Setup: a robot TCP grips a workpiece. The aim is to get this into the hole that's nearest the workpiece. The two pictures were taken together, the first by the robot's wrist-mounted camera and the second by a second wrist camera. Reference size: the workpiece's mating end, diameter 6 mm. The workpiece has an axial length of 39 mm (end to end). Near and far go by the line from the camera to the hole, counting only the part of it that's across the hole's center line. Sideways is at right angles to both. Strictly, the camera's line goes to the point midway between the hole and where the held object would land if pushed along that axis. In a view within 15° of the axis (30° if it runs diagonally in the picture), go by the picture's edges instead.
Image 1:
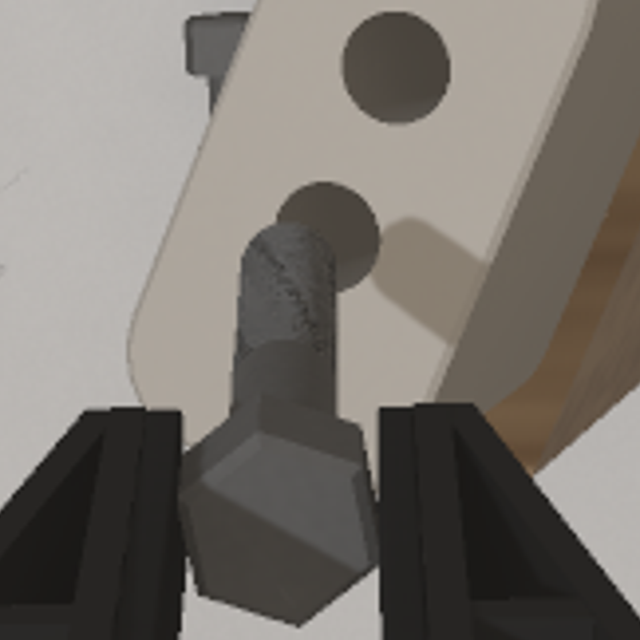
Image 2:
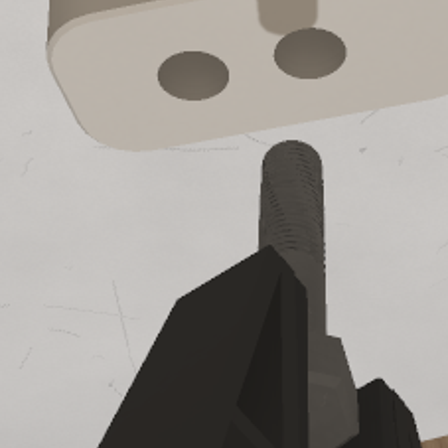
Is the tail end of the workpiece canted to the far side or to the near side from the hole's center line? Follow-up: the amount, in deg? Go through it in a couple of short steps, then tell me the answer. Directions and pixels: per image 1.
Tip at [288, 266]
30 mm back along its center line: [281, 461]
If it were straight, that would be at [99, 359]
The difference has a component of 103.9 px to the near side
At about 17.55 px/mm, that's 103.9 / 17.55 = 5.9 mm
Its tail end leans asin(5.9 / 30) = 11° that way, so its tip points to the far side
Answer: 11 degrees to the near side
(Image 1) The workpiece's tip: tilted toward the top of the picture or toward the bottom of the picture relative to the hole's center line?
up
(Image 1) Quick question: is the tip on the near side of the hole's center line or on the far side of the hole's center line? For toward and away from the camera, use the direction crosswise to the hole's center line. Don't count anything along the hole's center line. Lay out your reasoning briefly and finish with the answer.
Image 1: tip at [288, 266], hole at [326, 237]
Image 2: tip at [292, 165], hole at [310, 54]
Let g be the gap along the axis, d the offset away from image 1's camera, and s the offset downward in image 1
s ≈ 0.6 mm
In image 1 it looks 2.9 mm out along the axis: 0.35 g + 0.94 d = 2.9
In image 2 it looks 10.4 mm out along the axis: 0.72 g + 0.35 d - 0.6 s = 10.4
Solving: g = 16.4 mm, d = -3.0 mm
Answer: near side
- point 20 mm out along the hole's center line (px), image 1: [221, 288]
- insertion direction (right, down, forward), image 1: [0.33, -0.13, 0.93]
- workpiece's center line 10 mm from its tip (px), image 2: [291, 220]
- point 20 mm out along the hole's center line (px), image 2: [319, 207]
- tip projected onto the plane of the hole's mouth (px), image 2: [285, 41]
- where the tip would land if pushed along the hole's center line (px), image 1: [370, 226]
